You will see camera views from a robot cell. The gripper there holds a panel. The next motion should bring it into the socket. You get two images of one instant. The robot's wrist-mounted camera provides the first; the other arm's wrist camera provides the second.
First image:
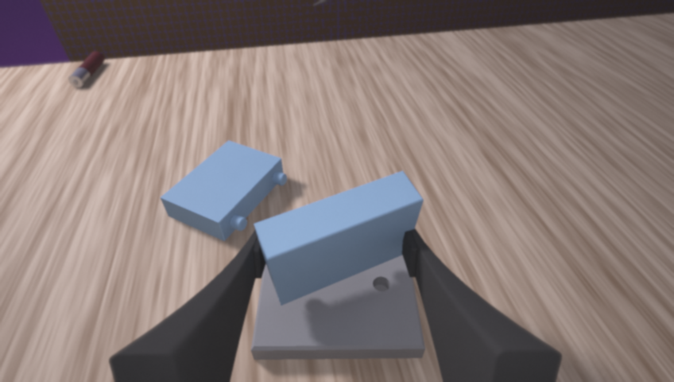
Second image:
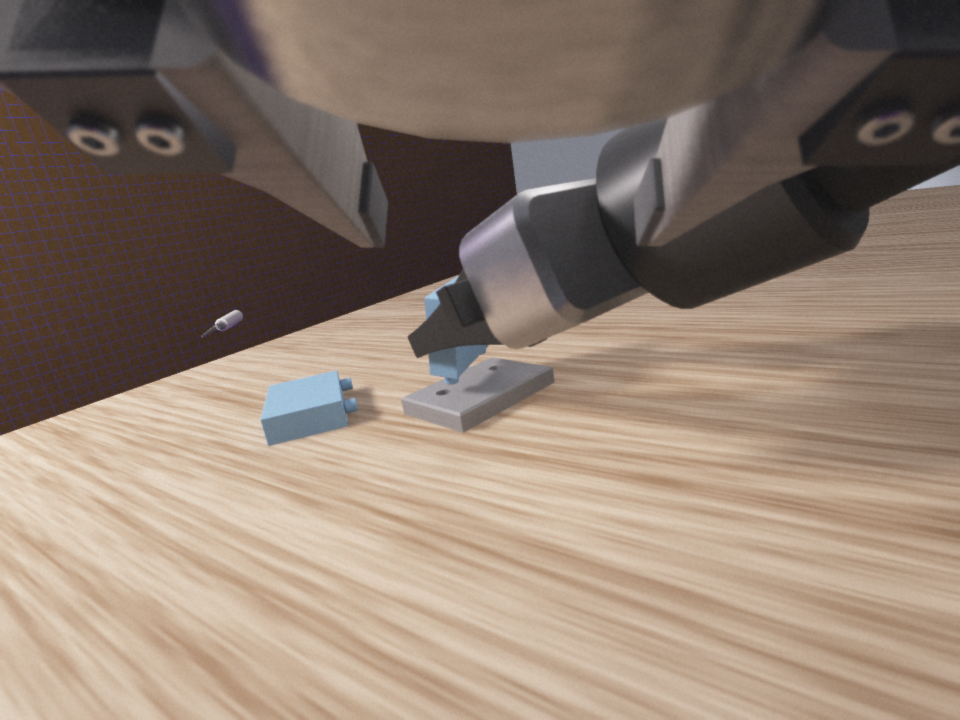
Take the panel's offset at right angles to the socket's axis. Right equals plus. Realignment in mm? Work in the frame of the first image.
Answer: -0.7 mm
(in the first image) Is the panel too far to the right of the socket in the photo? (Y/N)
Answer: Y
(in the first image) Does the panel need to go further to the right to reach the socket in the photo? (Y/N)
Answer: N
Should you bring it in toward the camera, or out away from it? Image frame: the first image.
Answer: In toward the camera
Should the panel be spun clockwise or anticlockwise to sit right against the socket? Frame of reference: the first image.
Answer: clockwise
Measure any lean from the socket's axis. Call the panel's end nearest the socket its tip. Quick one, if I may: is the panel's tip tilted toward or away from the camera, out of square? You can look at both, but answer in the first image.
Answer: Away
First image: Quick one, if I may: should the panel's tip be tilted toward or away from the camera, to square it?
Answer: Toward
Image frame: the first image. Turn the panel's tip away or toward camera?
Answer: toward
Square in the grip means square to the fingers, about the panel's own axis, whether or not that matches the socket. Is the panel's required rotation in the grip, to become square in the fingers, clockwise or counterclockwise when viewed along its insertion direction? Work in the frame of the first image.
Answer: Clockwise
